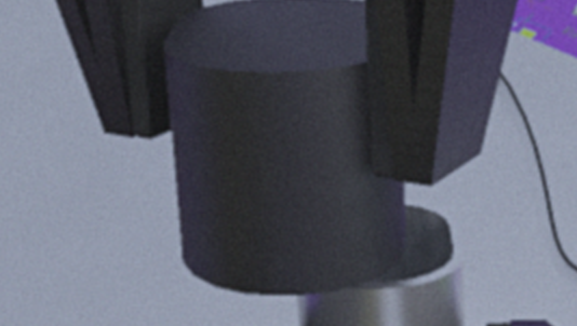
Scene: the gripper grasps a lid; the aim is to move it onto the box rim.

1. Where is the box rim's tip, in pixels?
(378, 240)
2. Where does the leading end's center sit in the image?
(296, 235)
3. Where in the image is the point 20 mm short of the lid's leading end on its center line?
(288, 47)
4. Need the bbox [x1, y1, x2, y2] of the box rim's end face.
[294, 199, 464, 289]
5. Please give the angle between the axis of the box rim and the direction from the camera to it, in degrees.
66°
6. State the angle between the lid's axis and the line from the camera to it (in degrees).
65°
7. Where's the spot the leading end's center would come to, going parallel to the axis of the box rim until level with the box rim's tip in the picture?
(297, 238)
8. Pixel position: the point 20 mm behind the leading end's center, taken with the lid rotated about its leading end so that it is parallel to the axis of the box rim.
(284, 46)
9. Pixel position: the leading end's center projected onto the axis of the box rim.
(378, 236)
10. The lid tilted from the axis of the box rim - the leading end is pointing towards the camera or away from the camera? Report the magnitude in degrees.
Away, 1°
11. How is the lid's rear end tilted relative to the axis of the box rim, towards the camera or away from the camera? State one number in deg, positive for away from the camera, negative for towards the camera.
-1
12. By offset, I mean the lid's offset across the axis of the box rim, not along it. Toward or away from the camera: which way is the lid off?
Away from the camera
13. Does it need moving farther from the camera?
No.
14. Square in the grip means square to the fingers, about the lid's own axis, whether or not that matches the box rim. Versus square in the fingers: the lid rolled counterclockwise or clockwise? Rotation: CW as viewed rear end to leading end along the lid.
Counterclockwise
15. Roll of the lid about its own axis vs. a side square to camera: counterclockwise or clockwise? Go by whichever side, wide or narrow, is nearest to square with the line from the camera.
Clockwise
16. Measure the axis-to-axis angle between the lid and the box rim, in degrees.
1°
